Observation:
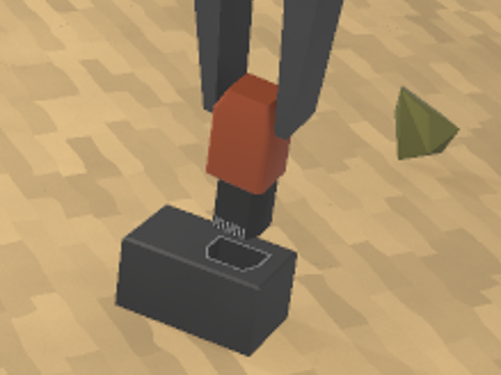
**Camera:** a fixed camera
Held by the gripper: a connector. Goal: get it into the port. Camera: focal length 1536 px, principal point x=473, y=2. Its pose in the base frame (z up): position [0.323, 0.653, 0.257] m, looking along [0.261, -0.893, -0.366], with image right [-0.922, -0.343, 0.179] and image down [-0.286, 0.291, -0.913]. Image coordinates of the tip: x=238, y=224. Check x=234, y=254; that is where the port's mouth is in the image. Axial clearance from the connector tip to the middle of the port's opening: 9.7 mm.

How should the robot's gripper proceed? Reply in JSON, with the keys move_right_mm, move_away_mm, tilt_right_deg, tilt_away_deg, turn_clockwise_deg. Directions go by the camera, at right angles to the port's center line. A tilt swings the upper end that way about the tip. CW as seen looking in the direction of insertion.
{"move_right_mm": 0.3, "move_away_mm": -0.1, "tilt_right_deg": 0, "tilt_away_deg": 7, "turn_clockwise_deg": -2}

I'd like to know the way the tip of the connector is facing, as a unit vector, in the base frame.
[0.05, -0.11, -0.99]

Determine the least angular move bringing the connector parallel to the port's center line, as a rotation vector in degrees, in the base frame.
[6, 3, 0]

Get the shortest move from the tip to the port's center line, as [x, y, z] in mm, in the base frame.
[-0.3, 0.0, 0.0]

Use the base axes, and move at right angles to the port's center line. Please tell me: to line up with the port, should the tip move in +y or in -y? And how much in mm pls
0.0 mm

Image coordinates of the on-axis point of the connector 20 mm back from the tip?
x=246, y=166

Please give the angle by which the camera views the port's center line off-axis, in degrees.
58°

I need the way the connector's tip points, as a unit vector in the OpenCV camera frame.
[-0.19, 0.86, 0.47]

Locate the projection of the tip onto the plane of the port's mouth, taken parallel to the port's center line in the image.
x=233, y=254

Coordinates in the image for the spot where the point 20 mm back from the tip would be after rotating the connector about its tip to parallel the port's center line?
x=247, y=161
